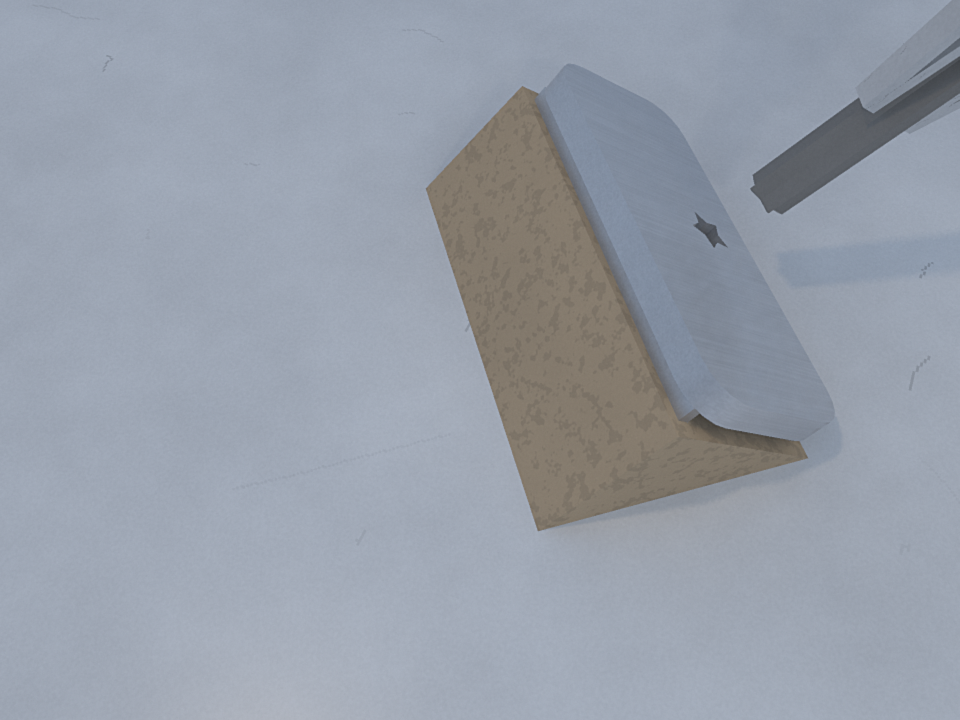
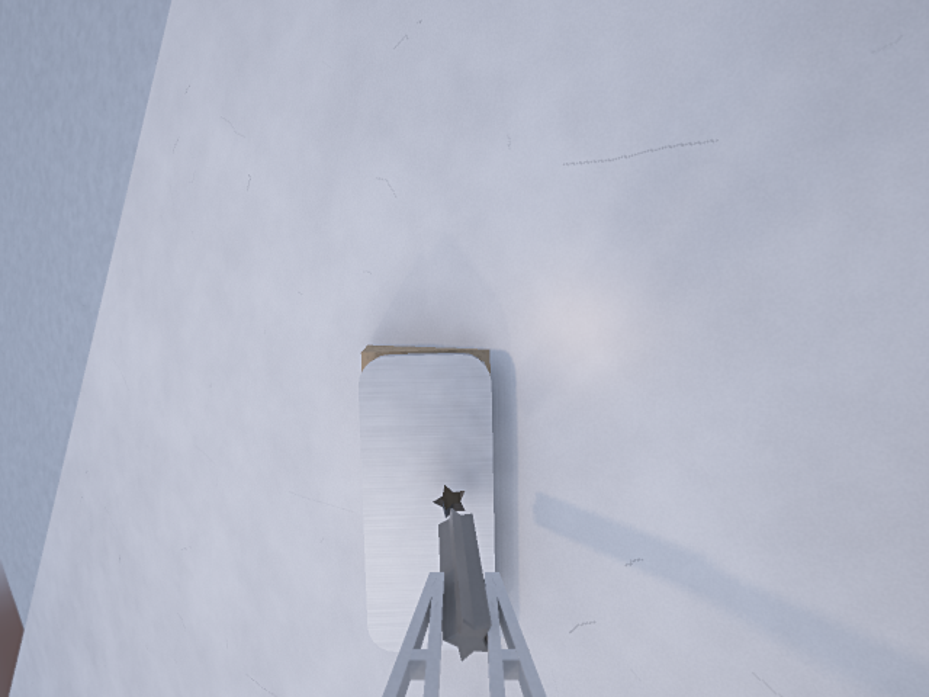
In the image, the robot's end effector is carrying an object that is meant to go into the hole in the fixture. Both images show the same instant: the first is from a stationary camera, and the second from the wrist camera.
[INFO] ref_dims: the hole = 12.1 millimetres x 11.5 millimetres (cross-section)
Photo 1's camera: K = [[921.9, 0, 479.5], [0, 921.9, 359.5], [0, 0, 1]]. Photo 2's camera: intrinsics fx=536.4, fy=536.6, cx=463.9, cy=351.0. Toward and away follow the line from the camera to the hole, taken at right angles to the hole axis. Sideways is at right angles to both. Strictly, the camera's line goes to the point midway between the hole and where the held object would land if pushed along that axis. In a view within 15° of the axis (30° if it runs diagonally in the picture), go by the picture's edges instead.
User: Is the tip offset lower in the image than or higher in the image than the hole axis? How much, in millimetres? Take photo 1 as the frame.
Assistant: 2.6 mm lower
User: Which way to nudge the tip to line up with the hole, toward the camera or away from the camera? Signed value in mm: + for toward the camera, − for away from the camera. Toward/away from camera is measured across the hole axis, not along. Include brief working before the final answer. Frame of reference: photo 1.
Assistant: Photo 1: tip at [763, 197], hole at [709, 231]
Photo 2: tip at [457, 523], hole at [450, 501]
Let g be the gap along the axis, d the offset away from photo 1's camera, and s the offset downward in photo 1
s ≈ 2.6 mm
In photo 1 it looks 14.0 mm out along the axis: 0.94 g + 0.34 d = 14.0
In photo 2 it looks 1.9 mm across the axis (right is positive): 0.81 d + 0.59 s = 1.9
Solving: g = 14.7 mm, d = 0.5 mm
Answer: 0.5
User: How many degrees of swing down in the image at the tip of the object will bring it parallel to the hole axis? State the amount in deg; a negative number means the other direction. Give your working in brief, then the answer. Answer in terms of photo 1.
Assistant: Tip at [763, 197]
30 mm back along its center line: [880, 115]
If it were straight, that would be at [870, 102]
The difference has a component of 16.1 px down in the image
At about 4.74 px/mm, that's 16.1 / 4.74 = 3.4 mm
Its rear end leans asin(3.4 / 30) = 7° that way, so its tip points up in the image
Answer: 7
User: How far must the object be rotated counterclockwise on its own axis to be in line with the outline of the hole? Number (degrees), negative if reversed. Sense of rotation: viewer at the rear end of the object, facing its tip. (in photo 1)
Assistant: 1
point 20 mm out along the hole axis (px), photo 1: [772, 174]
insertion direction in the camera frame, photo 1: [-0.58, 0.57, 0.58]
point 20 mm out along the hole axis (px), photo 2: [451, 524]
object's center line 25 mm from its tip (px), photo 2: [462, 569]
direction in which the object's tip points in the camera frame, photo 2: [-0.07, -0.19, 0.98]
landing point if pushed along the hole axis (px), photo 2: [456, 506]
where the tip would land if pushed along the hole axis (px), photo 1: [716, 238]
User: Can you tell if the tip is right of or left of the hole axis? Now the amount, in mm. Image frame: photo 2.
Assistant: 1.9 mm right
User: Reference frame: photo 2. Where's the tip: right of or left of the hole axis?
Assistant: right
